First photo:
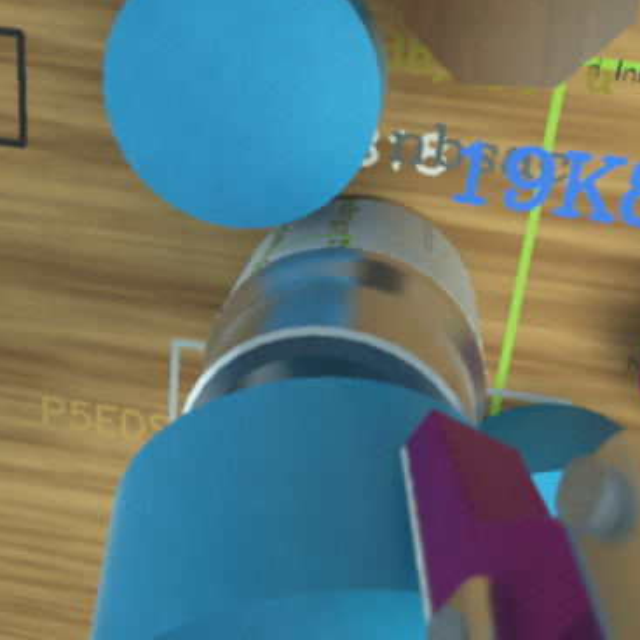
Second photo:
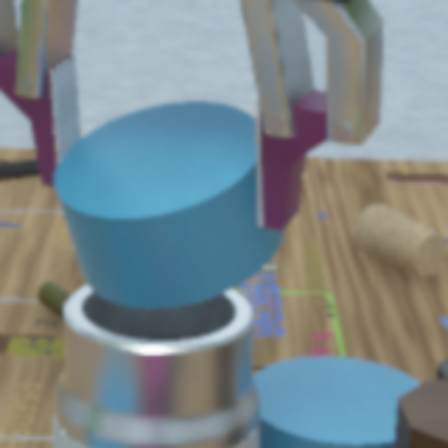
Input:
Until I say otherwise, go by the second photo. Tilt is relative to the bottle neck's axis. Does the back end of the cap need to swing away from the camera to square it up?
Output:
Yes
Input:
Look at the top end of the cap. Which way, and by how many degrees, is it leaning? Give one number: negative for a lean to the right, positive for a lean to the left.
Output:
+14°
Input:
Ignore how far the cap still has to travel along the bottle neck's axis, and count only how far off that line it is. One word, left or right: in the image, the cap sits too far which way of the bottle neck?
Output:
right
